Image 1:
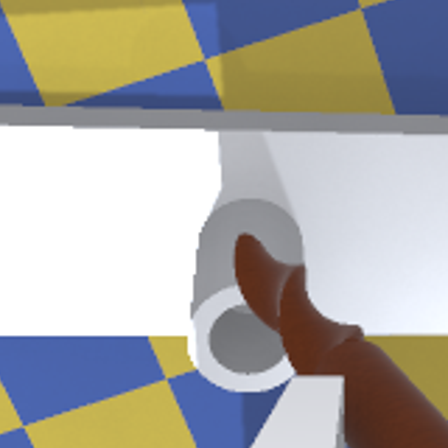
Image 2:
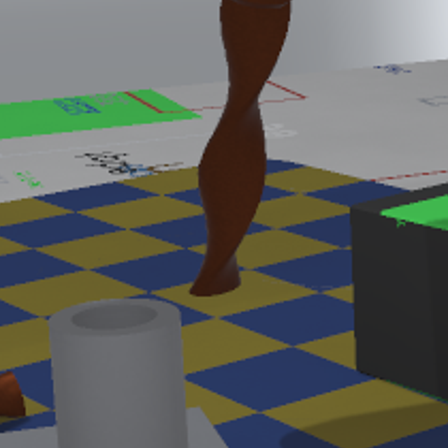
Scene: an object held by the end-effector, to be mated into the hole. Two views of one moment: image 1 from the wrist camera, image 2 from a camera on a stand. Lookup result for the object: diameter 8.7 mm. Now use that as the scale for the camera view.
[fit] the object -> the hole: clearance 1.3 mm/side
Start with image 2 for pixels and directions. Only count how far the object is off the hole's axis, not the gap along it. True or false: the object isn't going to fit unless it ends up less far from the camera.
True

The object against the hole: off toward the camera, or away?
away

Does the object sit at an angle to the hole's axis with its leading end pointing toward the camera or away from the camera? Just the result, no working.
Away

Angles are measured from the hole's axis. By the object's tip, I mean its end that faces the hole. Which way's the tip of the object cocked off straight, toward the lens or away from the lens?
Away

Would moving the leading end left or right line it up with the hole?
Left

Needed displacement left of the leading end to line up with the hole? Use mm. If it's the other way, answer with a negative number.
13.3

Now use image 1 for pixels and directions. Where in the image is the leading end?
[255, 259]

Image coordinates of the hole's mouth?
[249, 339]

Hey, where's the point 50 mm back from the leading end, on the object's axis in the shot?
[383, 417]

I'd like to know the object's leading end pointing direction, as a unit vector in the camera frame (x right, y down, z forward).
[-0.37, -0.22, 0.90]

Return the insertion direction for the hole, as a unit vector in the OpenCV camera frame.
[-0.13, -0.34, 0.93]

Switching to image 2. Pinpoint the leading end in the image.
[215, 287]

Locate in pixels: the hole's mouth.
[114, 316]

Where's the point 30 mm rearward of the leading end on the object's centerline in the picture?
[246, 73]

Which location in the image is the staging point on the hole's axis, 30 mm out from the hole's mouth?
[98, 87]

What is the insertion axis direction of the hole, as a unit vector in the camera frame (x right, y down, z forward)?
[0.04, 0.97, 0.24]

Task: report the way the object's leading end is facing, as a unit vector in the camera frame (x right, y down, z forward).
[-0.15, 0.89, 0.42]

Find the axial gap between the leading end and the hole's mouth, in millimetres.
2.5 mm

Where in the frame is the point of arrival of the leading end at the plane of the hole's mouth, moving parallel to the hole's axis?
[216, 305]

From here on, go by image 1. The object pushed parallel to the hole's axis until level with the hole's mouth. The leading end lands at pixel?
[255, 251]

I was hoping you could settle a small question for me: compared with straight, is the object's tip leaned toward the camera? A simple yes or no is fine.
No

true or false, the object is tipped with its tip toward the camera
false
